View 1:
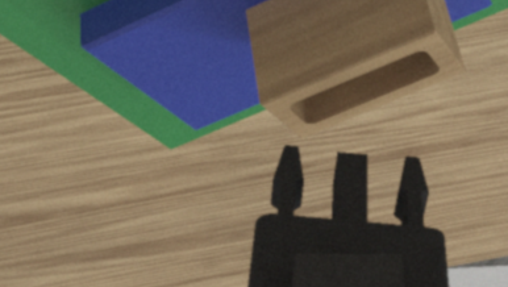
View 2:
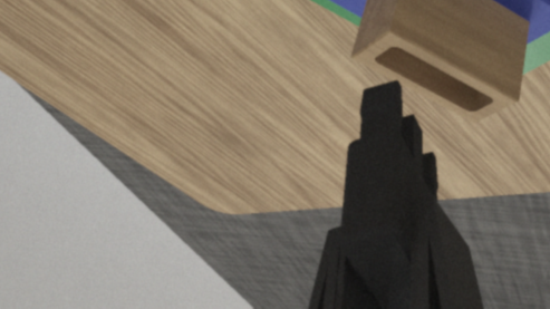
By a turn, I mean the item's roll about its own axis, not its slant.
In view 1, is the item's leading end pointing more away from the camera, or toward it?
Away
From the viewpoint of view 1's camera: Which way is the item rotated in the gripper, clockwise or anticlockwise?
Clockwise
